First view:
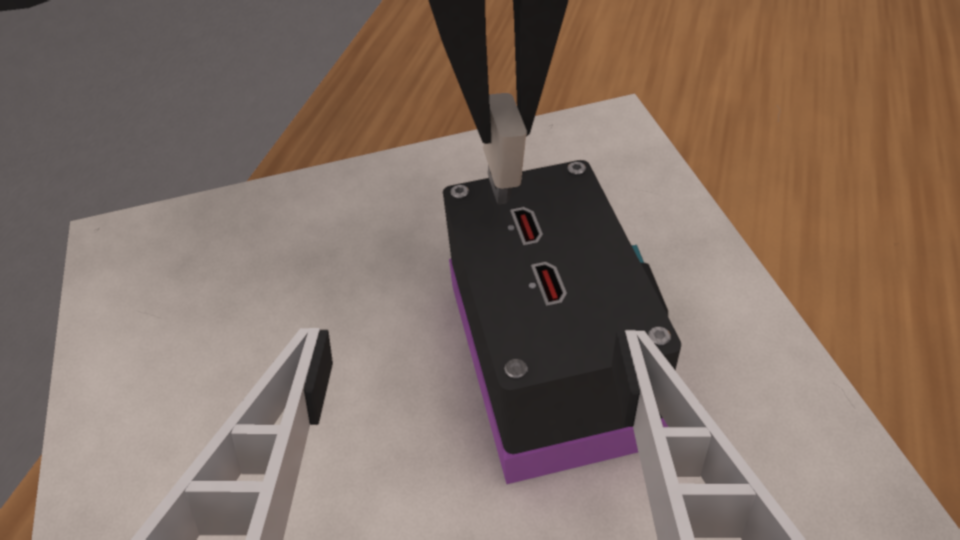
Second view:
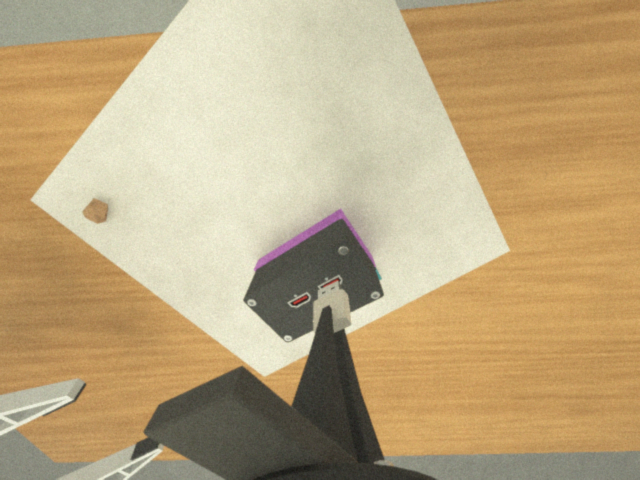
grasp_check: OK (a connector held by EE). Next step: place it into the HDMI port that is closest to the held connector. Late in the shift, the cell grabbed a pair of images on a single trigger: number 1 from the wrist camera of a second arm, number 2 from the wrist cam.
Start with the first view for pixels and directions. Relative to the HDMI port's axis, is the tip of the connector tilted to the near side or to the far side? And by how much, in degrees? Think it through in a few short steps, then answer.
If it were straight, the connector would be seen about 48° from end-on
It's seen about 47° from end-on
Its back end leans 48 - 47 = 1° to the near side, so its tip points to the far side
So: Far side, 1°
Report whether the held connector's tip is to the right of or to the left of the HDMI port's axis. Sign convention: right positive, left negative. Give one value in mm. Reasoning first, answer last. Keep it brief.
Tip at (499, 188), HDMI port at (527, 224)
Gap along the axis ≈ 14.6 mm
Pushed straight in, it lands at (501, 222)
Its miss has a component of 26.0 px left
Scale that way ≈ 3.1 px/mm
Offset = 26.0 / 3.1 = 8.4 mm
So: -8.4
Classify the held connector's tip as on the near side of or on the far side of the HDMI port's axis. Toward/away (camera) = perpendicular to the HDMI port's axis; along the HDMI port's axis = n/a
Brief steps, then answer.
The first view: tip at (499, 188), HDMI port at (527, 224)
The second view: tip at (329, 287), HDMI port at (331, 284)
Let g be the gap along the axis, d the offset away from the first view's camera, and s the offset to the right in the first view
s ≈ -8.4 mm
In the first view it looks 11.4 mm out along the axis: 0.71 g + 0.7 d + 0.02 s = 11.4
In the second view it looks -0.8 mm across the axis (right is positive): 0.96 d + 0.29 s = -0.8
Solving: g = 14.6 mm, d = 1.7 mm
So: Far side
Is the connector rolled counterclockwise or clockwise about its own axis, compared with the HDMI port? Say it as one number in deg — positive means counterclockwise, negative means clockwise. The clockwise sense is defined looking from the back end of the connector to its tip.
-1
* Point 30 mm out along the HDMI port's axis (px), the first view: (526, 151)
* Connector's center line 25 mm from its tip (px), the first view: (505, 124)
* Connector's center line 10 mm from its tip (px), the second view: (330, 300)
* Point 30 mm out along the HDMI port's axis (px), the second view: (332, 317)
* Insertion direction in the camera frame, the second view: [0.01, -0.46, 0.89]
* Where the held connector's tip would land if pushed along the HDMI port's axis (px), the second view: (329, 273)
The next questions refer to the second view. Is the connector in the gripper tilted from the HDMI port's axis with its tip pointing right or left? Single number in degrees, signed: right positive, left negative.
-1
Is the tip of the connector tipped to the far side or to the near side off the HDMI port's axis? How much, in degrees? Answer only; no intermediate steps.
Near side, 6°
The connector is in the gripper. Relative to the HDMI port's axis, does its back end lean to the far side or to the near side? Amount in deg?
Far side, 6°
